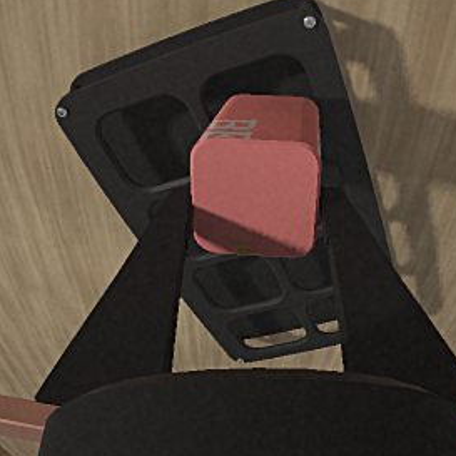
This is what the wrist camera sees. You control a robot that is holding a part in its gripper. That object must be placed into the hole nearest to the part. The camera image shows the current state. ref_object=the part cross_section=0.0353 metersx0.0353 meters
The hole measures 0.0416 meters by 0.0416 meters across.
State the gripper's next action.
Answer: Tilt the part's tail end 6° right and 16° to the far side, pivoting on its tip. Roll it 20° counterclockwise, as seen from its tail end. Shift the part 4.7 mm to the near side. Then push it straight in.
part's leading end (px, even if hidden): (270, 140)
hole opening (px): (264, 111)
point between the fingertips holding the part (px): (256, 192)
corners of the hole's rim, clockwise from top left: (196, 84), (298, 50), (328, 137), (235, 165)
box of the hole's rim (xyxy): [196, 50, 328, 165]
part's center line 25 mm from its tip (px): (264, 163)
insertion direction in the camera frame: [-0.02, -0.58, 0.81]
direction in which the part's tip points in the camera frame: [0.10, -0.33, 0.94]
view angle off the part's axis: 19°
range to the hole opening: 18.9 cm
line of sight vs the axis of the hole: 30°
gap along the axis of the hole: 13.8 mm
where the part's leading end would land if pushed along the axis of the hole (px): (269, 121)
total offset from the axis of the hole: 5.0 mm
